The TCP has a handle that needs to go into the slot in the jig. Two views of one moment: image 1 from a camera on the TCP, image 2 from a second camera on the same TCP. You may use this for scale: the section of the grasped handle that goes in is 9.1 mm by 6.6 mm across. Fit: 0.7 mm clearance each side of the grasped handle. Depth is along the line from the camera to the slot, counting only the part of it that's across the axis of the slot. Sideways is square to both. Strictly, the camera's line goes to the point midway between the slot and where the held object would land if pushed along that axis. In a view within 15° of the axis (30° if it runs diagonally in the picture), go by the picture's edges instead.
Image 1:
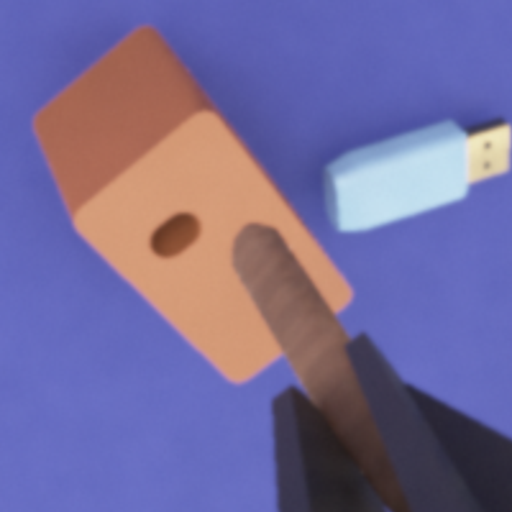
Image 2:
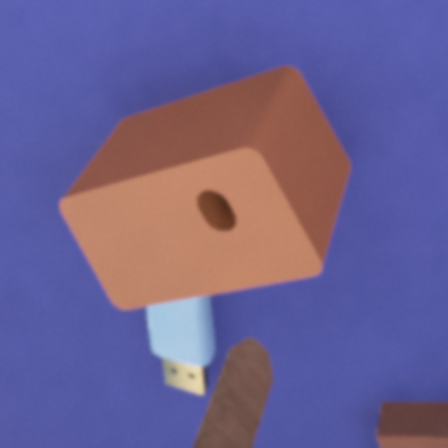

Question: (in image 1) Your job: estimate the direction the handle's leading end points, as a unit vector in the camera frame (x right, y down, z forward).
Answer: [-0.32, -0.65, 0.69]
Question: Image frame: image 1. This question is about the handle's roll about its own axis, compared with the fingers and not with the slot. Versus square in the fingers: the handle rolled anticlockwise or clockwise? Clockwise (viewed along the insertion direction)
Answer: Anticlockwise
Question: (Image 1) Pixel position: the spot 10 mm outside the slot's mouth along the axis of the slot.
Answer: (191, 265)
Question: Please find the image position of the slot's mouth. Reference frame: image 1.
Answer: (175, 235)
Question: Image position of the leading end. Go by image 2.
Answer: (256, 350)
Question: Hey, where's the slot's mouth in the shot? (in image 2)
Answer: (216, 211)
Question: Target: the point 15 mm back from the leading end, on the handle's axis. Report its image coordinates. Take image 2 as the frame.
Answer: (233, 416)
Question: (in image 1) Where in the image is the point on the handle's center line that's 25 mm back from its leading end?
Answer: (307, 331)
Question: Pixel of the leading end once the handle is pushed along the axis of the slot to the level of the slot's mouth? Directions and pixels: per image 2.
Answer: (290, 250)
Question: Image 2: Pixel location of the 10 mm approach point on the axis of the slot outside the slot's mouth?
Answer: (202, 239)
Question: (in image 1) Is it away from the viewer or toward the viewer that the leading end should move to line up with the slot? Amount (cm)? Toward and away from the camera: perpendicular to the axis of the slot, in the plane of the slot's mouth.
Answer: Away, 1.36 cm
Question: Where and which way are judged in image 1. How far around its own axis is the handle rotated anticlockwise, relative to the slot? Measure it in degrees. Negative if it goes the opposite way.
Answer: 16
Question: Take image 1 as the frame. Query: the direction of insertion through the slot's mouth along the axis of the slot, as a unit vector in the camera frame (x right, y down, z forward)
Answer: [-0.32, -0.65, 0.69]
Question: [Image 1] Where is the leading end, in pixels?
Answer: (247, 237)
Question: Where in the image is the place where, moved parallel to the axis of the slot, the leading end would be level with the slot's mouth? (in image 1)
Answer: (192, 149)
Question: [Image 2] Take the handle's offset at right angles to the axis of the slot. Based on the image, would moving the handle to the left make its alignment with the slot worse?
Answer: No
